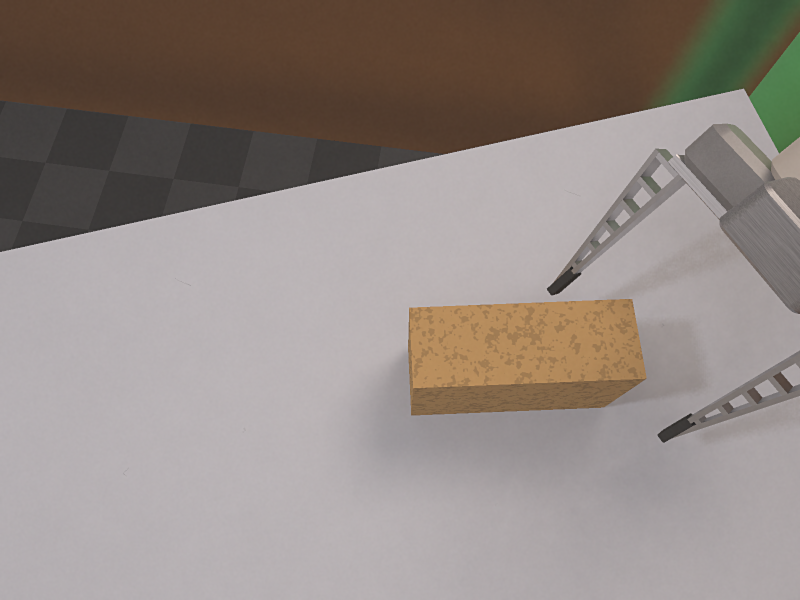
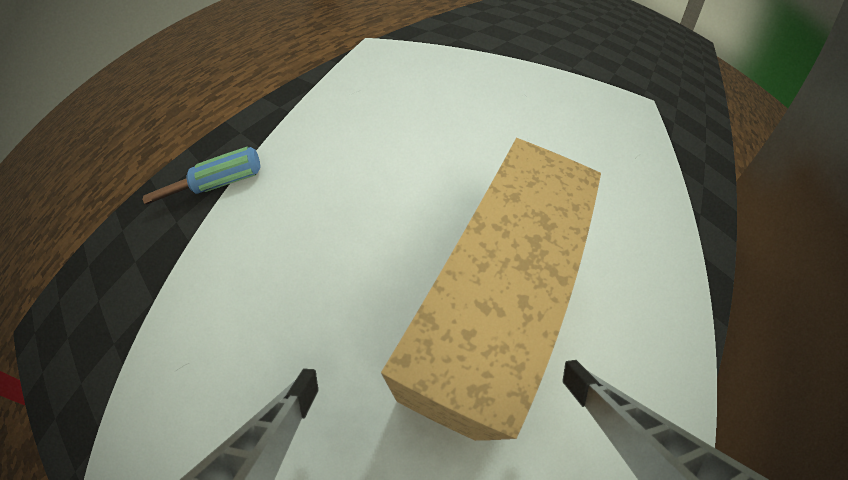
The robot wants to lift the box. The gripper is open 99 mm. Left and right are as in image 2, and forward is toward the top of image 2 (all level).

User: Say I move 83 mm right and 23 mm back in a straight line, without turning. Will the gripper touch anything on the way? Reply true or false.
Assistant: true
